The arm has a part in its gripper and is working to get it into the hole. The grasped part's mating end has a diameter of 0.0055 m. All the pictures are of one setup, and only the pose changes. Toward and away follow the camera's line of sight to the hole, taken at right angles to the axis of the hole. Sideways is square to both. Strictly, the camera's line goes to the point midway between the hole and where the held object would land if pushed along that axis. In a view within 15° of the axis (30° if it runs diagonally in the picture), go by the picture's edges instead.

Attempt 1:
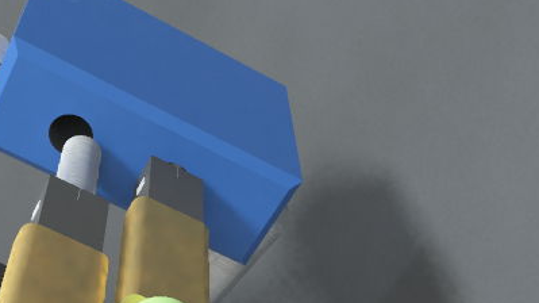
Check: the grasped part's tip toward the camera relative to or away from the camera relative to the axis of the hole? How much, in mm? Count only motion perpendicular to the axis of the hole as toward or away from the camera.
1.7 mm away
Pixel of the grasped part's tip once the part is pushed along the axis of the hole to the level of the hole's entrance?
(82, 149)

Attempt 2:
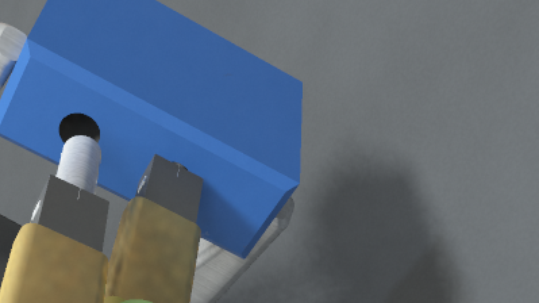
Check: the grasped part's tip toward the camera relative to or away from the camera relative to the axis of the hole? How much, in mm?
2.2 mm toward
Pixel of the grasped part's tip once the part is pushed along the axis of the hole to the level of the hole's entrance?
(92, 123)

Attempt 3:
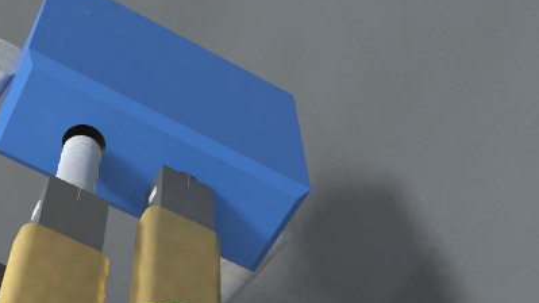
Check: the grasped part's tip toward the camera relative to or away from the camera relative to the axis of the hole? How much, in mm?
0.0 mm
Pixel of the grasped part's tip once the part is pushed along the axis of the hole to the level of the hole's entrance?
(83, 145)

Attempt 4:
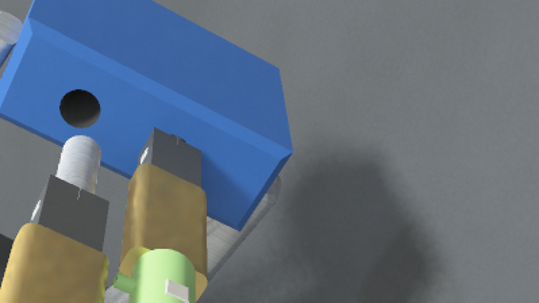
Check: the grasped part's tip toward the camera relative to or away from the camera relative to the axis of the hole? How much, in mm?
0.5 mm toward
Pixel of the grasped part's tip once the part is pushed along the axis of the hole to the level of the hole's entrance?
(91, 108)

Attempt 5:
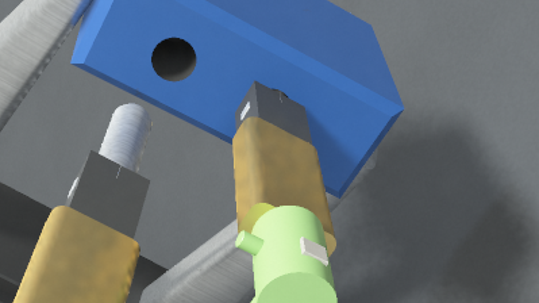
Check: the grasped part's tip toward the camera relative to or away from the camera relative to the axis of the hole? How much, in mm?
6.3 mm away
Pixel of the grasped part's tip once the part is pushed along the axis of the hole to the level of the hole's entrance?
(135, 99)

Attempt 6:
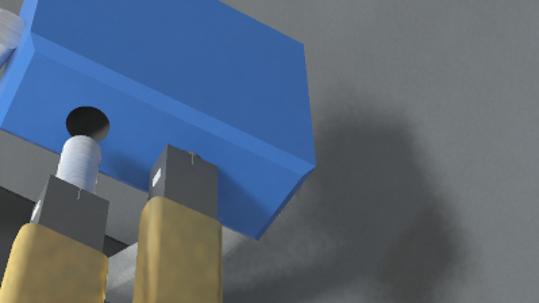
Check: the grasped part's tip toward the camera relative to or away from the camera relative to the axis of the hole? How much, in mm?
2.1 mm away
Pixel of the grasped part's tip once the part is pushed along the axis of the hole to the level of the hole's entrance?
(84, 137)

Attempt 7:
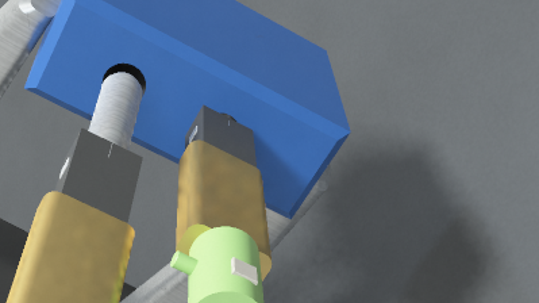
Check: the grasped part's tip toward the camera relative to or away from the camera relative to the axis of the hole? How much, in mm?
2.9 mm toward
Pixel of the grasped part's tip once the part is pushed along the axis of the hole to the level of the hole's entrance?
(126, 65)

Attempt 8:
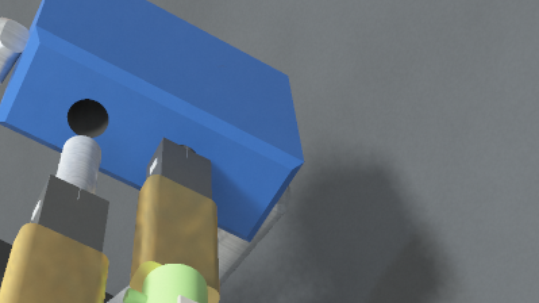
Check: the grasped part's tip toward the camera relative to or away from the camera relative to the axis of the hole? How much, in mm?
0.2 mm toward
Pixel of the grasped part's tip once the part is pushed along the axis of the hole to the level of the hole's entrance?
(89, 117)
